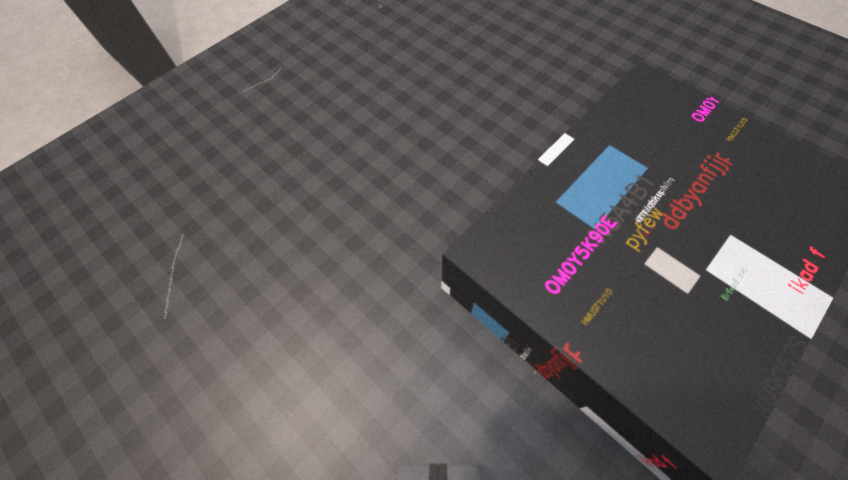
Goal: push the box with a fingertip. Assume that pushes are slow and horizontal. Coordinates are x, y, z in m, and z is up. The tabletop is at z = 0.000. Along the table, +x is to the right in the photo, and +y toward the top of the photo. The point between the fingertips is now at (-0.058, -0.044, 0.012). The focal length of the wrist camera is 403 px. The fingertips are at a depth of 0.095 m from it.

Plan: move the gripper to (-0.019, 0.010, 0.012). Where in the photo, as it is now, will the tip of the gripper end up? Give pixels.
(567, 258)

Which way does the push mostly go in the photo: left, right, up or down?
up

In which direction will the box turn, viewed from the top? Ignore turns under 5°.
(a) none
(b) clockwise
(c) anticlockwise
b
